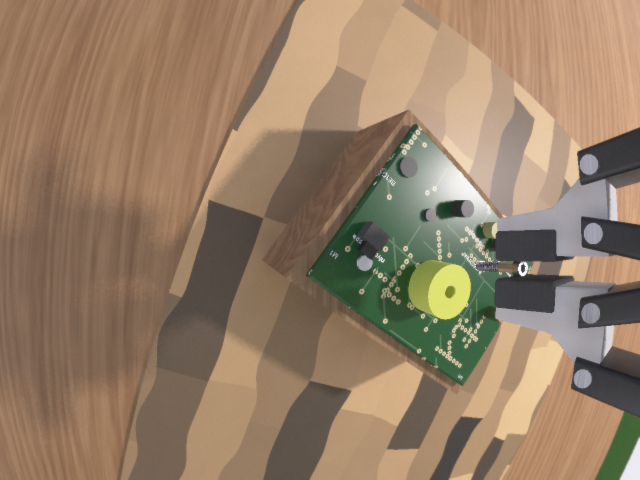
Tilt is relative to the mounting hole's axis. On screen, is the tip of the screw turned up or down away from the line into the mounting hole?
down

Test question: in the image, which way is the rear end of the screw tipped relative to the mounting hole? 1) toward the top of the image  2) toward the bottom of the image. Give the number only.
1

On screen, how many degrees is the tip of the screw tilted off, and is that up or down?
5°, down

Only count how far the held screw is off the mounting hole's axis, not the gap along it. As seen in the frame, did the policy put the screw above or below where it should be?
Above

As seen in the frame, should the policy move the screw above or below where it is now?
Below
